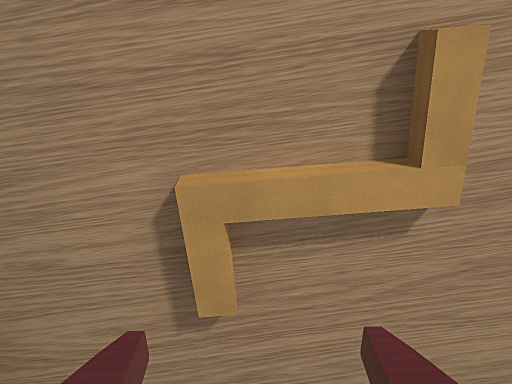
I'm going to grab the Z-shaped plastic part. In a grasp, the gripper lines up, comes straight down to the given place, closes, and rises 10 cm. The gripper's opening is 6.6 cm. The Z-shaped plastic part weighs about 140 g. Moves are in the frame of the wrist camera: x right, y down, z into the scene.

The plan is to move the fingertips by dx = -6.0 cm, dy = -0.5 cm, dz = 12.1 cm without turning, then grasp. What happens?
A finger hits the Z-shaped plastic part on the way in.
